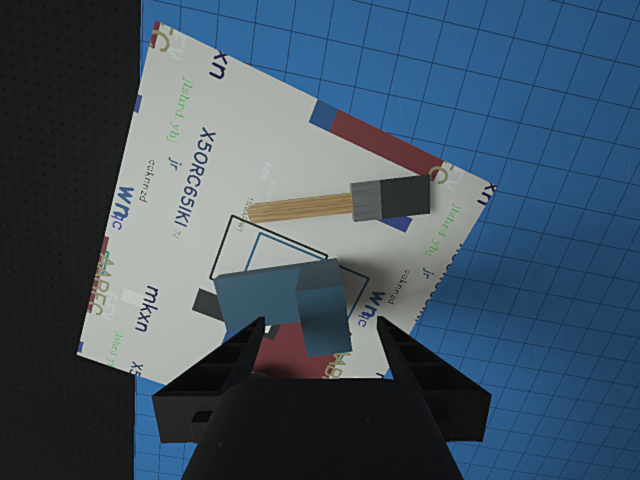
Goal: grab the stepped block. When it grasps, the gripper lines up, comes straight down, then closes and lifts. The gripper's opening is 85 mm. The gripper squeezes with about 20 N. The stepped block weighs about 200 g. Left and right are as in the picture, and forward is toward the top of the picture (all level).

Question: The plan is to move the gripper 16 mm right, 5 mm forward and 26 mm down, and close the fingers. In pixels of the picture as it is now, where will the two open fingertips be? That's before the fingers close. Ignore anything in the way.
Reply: (290, 300) and (388, 299)

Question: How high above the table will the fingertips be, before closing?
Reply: 44 mm

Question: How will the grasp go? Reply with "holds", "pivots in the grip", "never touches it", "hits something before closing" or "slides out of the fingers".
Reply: holds

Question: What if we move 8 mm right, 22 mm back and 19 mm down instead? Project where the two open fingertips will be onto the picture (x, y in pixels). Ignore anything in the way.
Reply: (280, 333) and (379, 332)

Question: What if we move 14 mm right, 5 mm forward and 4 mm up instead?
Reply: (282, 320) and (397, 319)

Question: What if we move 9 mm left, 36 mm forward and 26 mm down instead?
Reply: (258, 266) and (360, 266)

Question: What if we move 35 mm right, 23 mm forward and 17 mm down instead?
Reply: (311, 285) and (415, 284)

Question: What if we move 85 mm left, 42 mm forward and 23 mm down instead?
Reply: (165, 260) and (269, 259)

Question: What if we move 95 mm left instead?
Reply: (141, 322) and (252, 322)

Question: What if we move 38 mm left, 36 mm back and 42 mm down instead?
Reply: (237, 331) and (325, 330)

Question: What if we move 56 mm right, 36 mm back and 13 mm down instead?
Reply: (336, 351) and (436, 351)
